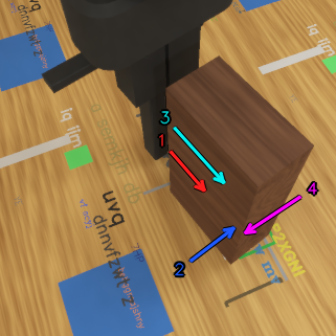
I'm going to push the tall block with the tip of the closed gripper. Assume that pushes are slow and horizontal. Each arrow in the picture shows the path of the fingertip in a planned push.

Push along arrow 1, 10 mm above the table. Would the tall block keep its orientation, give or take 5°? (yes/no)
yes
